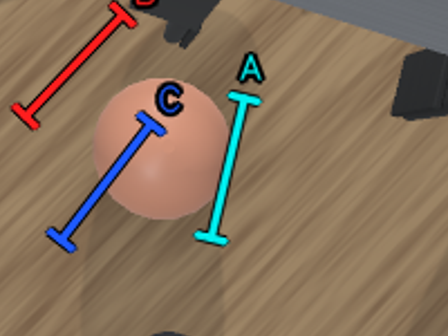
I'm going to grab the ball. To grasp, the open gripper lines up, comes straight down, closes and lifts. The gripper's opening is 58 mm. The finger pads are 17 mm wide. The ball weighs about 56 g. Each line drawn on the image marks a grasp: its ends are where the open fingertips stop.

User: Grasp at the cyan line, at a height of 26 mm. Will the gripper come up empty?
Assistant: Yes.
